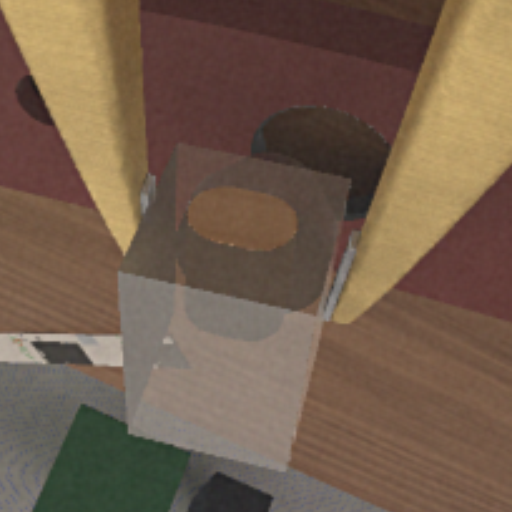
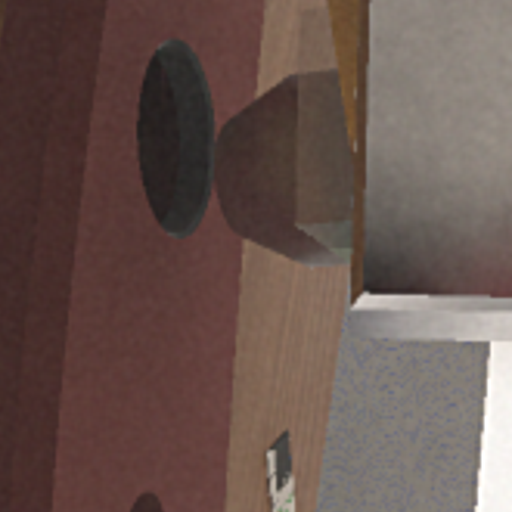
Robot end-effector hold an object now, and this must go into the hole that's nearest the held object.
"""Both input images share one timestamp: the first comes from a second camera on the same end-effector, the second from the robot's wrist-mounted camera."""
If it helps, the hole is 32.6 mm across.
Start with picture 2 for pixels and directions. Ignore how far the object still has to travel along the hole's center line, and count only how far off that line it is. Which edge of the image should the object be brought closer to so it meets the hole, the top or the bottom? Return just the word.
top

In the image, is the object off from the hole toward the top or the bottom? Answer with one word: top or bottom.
bottom

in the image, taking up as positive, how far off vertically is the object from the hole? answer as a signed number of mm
-7.0 mm

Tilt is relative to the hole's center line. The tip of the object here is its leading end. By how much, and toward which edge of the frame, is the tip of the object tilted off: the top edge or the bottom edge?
4.6° toward the bottom edge

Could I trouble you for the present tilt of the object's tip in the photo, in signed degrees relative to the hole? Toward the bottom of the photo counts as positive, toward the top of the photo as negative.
+4.6°

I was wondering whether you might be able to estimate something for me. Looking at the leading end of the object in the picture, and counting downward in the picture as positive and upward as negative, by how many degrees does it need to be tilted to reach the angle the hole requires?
-4.6°

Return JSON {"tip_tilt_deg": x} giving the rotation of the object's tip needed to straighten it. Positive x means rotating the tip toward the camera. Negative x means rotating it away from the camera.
{"tip_tilt_deg": 3.1}

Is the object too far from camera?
No
